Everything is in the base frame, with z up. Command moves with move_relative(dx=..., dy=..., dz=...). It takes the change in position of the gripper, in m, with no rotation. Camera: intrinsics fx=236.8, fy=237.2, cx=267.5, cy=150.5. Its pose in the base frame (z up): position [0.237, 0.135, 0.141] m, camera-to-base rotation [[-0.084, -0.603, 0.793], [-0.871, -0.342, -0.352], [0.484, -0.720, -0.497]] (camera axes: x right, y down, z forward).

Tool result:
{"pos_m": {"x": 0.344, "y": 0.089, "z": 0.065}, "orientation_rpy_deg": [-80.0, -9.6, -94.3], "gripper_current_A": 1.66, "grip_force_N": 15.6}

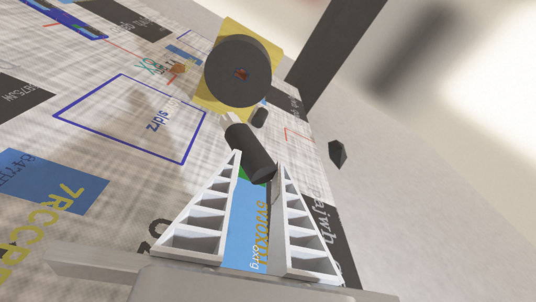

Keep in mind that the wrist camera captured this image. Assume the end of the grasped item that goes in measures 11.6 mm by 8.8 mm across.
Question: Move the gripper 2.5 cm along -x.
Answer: move_relative(dx=-0.025, dy=0.000, dz=0.000)
